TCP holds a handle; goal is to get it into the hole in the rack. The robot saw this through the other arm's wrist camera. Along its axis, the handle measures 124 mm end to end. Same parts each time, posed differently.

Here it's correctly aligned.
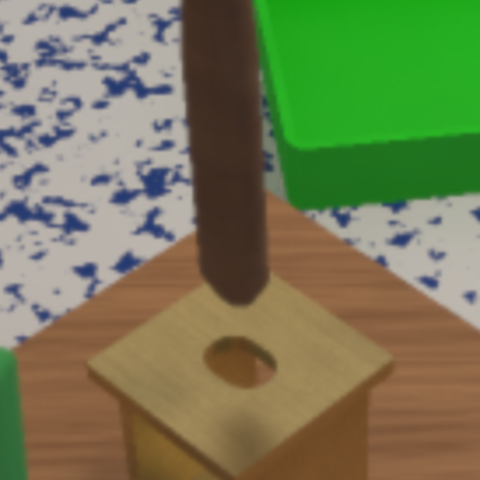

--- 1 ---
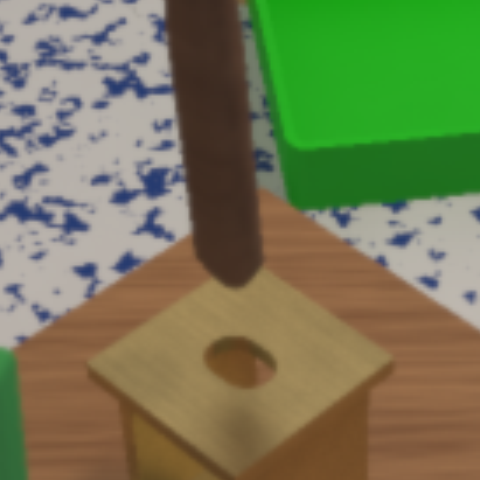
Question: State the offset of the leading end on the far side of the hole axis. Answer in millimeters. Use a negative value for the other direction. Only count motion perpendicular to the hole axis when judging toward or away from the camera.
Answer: 3.7
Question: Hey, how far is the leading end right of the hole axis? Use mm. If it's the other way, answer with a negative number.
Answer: -0.4
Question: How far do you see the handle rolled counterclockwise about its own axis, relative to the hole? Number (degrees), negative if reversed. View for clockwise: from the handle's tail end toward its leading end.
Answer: 0
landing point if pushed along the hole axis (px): [236, 344]
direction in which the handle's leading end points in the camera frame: [0.01, 0.66, 0.75]

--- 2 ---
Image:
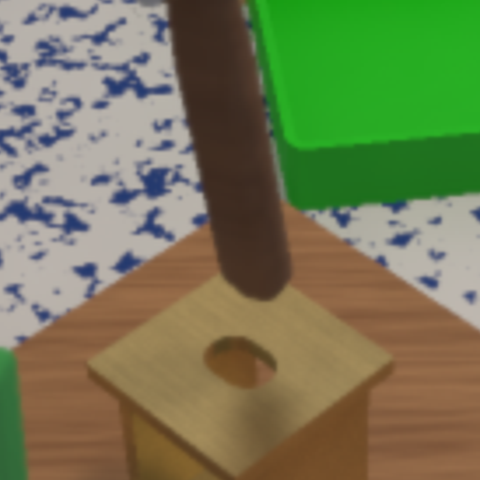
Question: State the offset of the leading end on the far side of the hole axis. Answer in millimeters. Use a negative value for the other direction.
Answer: 3.2
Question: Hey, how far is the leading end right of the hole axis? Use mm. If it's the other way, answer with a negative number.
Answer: 3.6
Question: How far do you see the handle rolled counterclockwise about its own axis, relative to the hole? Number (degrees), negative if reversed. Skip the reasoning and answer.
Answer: 18
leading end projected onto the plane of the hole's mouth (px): [263, 345]
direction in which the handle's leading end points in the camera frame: [0.07, 0.63, 0.77]
